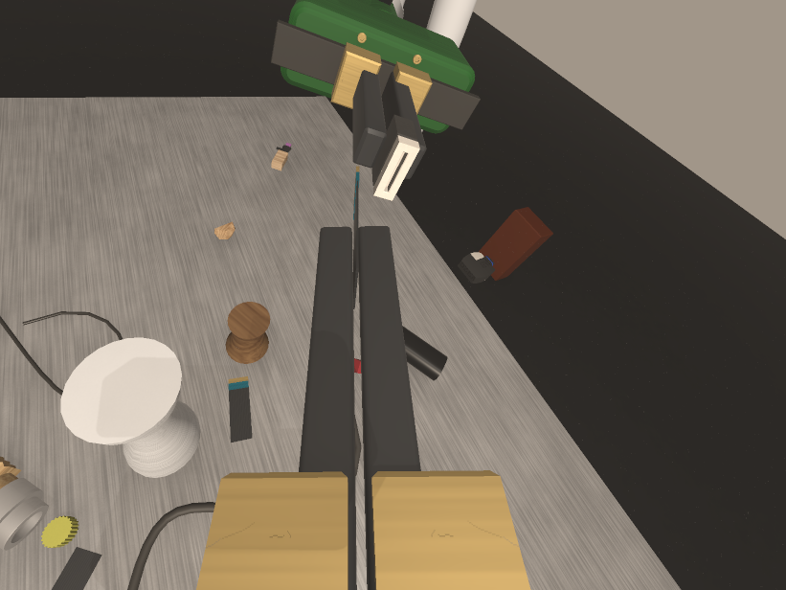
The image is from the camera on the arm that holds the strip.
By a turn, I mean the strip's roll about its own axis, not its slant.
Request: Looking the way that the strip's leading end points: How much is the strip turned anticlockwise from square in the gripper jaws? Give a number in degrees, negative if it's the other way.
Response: -4

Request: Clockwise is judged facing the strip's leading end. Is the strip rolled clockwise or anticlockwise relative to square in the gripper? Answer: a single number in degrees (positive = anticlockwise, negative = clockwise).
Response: 4
